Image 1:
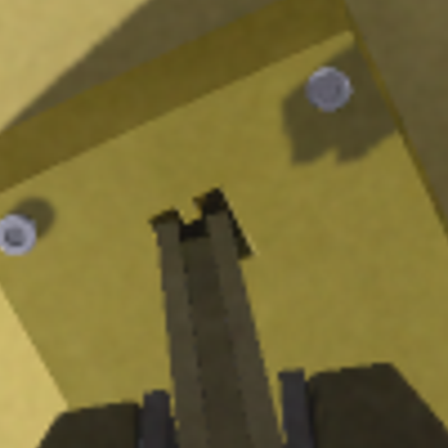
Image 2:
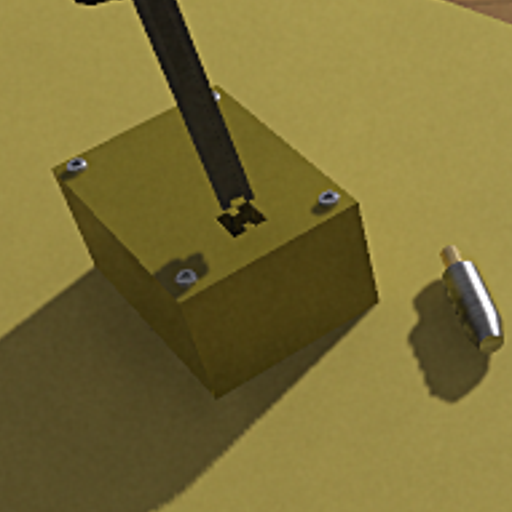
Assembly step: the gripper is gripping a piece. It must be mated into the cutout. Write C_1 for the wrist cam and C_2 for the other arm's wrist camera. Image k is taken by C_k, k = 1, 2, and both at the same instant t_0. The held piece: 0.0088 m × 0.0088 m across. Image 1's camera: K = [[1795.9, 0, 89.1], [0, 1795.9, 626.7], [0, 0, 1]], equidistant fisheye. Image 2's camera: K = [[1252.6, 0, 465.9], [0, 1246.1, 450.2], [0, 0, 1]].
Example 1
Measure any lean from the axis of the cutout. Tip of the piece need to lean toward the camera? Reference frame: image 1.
Yes
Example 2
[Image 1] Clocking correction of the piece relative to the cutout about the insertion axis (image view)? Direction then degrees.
CCW 16.1 deg
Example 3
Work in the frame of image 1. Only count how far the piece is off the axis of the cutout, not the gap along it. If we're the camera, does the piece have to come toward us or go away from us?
away from us
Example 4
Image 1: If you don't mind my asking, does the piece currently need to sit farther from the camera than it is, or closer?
farther
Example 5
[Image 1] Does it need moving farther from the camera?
Yes.
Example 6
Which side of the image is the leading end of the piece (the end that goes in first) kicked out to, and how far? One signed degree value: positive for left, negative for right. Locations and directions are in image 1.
3.7°
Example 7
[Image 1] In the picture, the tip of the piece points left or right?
left
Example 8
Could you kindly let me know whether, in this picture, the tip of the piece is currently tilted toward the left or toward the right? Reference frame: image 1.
The tip is tilted toward the left.
